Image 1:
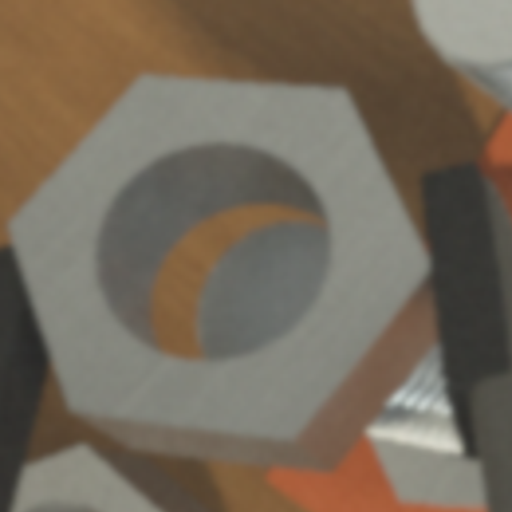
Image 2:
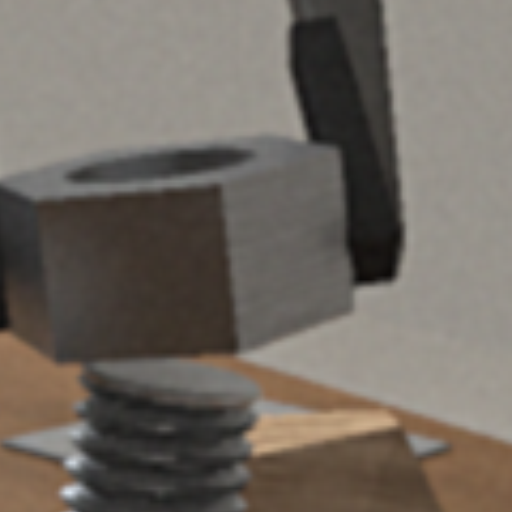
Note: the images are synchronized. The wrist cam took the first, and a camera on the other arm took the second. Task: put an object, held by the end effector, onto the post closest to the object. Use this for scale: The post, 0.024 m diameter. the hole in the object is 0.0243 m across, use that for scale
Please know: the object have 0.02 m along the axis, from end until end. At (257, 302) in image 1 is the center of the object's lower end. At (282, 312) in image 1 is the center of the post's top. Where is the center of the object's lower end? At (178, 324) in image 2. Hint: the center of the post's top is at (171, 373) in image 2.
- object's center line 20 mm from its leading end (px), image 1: (212, 250)
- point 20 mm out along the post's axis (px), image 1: (195, 278)
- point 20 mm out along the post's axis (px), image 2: (194, 217)
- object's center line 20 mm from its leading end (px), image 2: (160, 168)
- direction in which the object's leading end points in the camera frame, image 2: [0.14, 0.97, 0.19]
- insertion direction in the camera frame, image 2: [-0.12, 0.98, 0.16]
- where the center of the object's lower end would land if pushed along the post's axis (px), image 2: (170, 372)
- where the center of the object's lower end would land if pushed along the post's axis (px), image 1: (282, 312)

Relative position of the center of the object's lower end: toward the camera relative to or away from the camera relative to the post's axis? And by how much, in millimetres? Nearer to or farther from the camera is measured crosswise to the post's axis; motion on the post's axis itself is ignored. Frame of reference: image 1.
toward, 0.1 mm

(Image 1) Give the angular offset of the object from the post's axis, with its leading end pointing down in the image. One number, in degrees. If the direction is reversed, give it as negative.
10

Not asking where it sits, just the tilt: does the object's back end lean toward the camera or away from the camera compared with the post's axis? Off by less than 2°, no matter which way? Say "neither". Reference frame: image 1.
toward

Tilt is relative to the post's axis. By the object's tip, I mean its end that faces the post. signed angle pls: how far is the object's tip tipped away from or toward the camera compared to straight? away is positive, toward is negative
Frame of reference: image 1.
+11°
